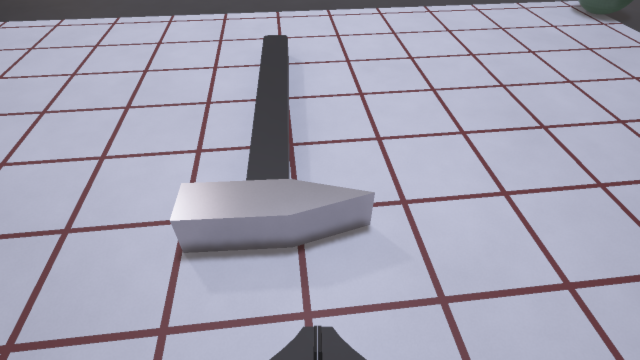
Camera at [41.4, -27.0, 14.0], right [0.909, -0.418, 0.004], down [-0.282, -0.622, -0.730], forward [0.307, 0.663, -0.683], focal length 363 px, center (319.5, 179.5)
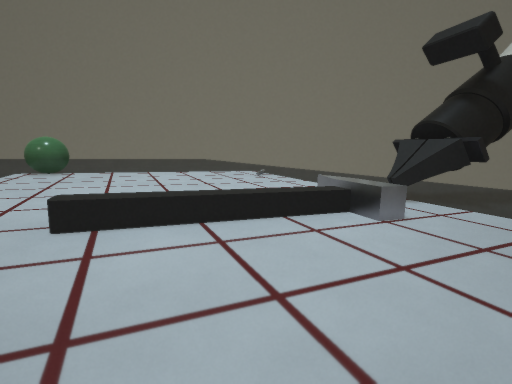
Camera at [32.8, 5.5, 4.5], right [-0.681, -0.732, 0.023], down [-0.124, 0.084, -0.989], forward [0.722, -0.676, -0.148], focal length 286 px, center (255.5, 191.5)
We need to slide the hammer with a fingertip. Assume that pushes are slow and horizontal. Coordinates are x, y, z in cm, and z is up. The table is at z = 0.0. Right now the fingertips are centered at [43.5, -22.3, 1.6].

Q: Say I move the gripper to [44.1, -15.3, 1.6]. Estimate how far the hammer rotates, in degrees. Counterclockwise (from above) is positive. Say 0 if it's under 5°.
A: 0
